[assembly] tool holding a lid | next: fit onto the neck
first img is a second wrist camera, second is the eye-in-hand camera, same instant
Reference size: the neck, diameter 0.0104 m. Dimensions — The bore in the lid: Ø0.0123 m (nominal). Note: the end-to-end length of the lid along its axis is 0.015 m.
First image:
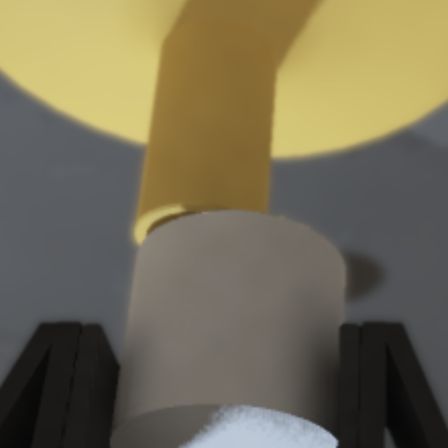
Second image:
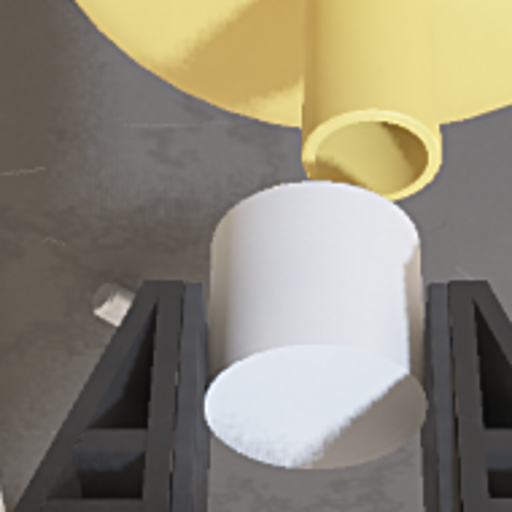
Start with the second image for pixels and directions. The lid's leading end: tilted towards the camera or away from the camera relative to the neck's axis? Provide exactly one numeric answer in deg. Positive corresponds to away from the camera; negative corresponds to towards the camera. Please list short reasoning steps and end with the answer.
If it were straight, the lid would be seen about 51° from end-on
It's seen about 51° from end-on
Its rear end leans 51 - 51 = 0°
Answer: 0
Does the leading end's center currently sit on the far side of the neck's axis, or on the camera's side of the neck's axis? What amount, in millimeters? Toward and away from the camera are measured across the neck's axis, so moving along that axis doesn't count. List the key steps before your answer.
The second image: leading end at [315, 246], neck at [371, 159]
The first image: leading end at [242, 264], neck at [200, 240]
Let g be the gap along the axis, d the offset away from the second image's camera, and s the offset to the right in the second image
s ≈ -4.2 mm
In the second image it looks 6.4 mm out along the axis: 0.74 g + 0.67 d + 0.01 s = 6.4
In the first image it looks 1.5 mm out along the axis: 0.85 g - 0.51 d + 0.11 s = 1.5
Solving: g = 4.9 mm, d = 4.2 mm
Answer: far side, 4.2 mm
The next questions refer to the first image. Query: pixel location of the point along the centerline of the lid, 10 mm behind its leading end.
[231, 389]
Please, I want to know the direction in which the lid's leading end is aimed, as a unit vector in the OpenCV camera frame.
[0.00, -0.83, 0.56]
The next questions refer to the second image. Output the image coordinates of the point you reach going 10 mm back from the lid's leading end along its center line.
[315, 356]
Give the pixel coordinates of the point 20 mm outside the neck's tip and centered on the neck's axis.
[377, 381]
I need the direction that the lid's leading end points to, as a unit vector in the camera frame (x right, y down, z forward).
[-0.01, -0.77, 0.64]
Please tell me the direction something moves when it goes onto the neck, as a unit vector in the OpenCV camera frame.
[-0.01, -0.76, 0.64]
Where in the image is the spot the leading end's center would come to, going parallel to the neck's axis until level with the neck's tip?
[315, 197]
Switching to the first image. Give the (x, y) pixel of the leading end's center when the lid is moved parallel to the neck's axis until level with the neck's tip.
[246, 210]
